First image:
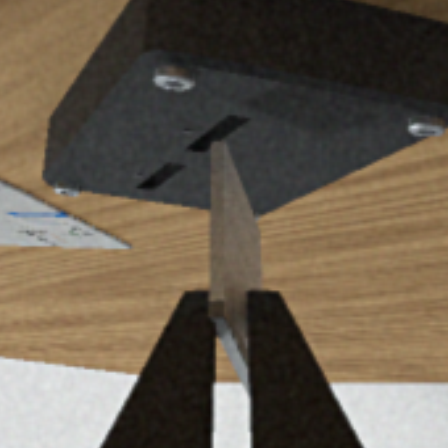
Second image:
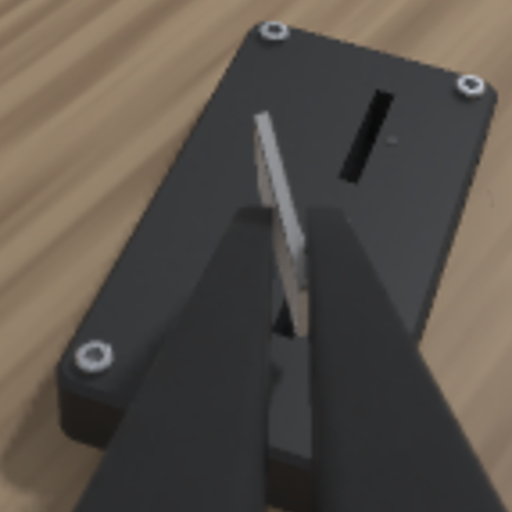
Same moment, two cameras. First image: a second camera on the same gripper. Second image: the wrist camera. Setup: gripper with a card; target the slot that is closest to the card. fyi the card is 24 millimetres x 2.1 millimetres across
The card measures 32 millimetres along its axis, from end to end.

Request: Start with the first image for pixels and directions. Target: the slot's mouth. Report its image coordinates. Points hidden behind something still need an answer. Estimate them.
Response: (215, 135)
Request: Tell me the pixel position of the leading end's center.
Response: (237, 189)
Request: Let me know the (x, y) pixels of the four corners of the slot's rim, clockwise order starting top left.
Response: (183, 149), (228, 114), (251, 118), (204, 153)
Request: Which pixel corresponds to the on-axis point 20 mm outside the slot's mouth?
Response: (204, 253)
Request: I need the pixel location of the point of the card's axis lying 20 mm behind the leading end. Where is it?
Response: (237, 292)
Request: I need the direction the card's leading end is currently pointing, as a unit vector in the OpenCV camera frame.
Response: [0.00, -0.84, 0.55]
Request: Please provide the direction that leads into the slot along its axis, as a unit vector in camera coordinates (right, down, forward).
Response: [0.09, -0.99, 0.11]
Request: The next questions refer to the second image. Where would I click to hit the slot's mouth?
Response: (306, 277)
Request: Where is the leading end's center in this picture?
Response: (284, 260)
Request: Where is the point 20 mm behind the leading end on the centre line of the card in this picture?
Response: (283, 223)
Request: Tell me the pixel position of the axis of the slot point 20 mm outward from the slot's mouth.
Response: (319, 190)
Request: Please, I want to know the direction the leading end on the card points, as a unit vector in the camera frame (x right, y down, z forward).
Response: [0.00, 0.27, 0.96]
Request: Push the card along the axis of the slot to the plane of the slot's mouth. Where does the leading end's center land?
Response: (278, 302)
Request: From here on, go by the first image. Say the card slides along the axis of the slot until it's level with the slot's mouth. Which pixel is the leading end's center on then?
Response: (242, 128)
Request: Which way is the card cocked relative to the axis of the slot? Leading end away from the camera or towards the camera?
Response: away
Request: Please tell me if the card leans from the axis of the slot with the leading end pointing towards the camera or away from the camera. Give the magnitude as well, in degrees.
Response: 27 deg away
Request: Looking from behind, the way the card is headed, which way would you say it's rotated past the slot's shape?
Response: Counterclockwise.
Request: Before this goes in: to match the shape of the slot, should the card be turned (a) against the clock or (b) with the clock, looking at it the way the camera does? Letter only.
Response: b
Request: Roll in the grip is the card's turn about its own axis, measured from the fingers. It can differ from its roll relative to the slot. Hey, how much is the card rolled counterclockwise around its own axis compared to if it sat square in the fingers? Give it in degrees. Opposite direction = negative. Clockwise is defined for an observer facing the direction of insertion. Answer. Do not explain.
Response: 14
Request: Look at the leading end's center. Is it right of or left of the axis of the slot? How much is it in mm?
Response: 4 mm right
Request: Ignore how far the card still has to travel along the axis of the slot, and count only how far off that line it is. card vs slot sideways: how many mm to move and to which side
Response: 4 mm, left
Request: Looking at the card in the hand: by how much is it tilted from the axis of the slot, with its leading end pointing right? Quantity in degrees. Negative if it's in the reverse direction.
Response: -4
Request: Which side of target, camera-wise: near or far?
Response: Near.
